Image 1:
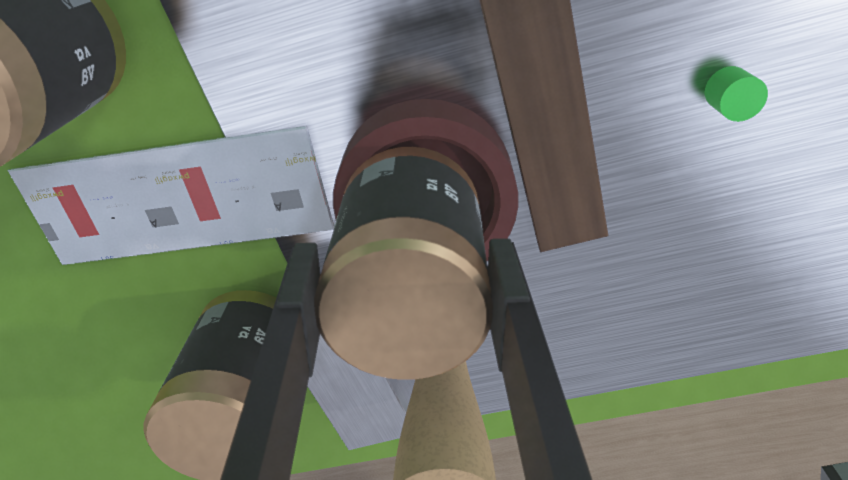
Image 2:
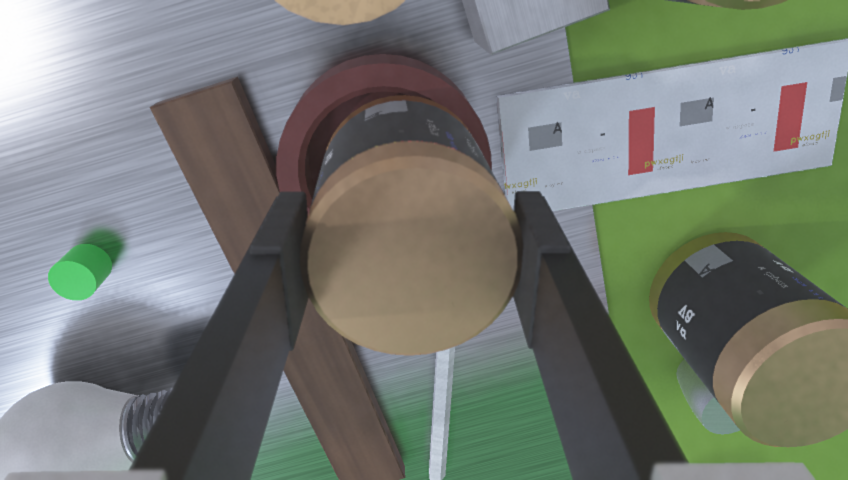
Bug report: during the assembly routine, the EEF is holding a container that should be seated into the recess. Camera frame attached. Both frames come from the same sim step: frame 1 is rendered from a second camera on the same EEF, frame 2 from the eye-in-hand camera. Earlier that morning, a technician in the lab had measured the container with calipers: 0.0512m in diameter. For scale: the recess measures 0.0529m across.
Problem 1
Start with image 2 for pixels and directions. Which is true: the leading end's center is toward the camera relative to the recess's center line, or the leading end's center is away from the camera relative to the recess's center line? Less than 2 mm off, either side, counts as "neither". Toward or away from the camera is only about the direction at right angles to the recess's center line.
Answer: neither
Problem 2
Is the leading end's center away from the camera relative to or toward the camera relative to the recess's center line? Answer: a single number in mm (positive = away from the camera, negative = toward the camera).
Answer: -0.2
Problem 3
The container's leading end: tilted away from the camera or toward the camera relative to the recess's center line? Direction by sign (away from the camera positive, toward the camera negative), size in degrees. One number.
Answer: 0
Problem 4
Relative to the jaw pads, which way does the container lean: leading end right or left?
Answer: Left
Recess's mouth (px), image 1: x=425, y=206
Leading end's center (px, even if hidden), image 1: x=410, y=207
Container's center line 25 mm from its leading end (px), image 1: x=408, y=242
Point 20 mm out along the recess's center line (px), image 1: x=424, y=233
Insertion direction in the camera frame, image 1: [0.01, -0.52, 0.85]
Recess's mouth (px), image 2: x=385, y=174
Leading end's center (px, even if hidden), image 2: x=402, y=172
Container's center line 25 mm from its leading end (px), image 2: x=405, y=200
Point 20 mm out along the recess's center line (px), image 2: x=386, y=196
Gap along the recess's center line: 0.2 mm
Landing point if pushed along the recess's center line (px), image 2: x=402, y=172
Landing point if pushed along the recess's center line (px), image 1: x=410, y=207
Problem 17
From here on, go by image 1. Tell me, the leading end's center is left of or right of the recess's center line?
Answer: Left
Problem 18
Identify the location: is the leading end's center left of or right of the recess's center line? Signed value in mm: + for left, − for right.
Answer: 5.5
